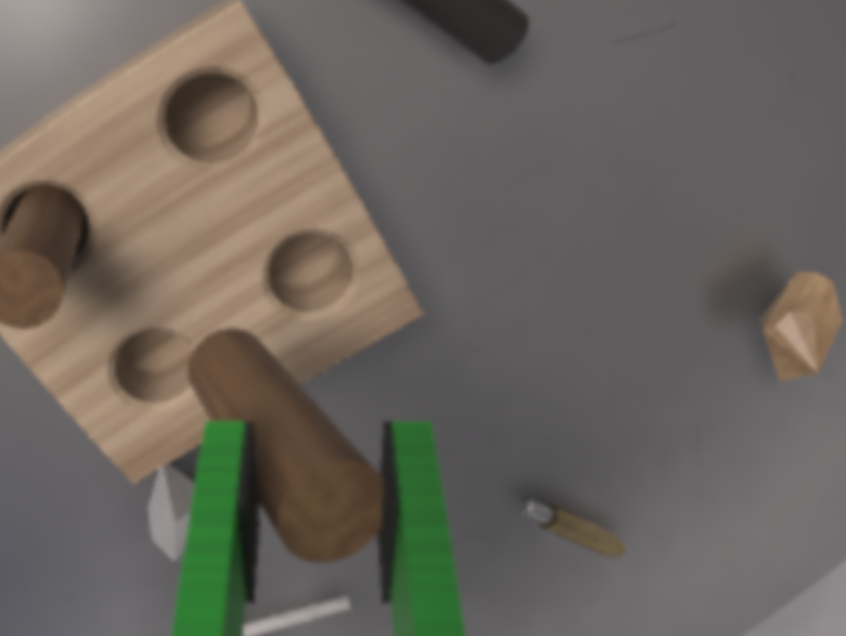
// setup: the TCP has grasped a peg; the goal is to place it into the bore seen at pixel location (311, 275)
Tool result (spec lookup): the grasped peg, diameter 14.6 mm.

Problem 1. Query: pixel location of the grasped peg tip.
[228, 367]
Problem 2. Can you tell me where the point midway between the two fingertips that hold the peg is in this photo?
[318, 474]
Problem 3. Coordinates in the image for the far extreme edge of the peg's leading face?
[241, 402]
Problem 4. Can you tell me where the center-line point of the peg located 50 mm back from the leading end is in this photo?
[333, 511]
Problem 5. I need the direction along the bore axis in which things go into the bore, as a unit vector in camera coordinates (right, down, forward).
[-0.18, -0.59, 0.79]
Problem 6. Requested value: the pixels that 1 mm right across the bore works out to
4.6
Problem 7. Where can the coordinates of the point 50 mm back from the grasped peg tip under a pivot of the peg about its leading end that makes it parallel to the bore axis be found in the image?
[263, 557]
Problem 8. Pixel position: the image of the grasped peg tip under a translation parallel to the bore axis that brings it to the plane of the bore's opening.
[213, 285]
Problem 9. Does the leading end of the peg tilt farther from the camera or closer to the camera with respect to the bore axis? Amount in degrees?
Farther, 3°
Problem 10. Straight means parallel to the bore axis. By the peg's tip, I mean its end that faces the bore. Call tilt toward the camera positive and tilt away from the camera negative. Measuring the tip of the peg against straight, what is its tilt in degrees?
-3°
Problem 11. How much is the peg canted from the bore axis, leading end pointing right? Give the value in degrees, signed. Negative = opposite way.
-11
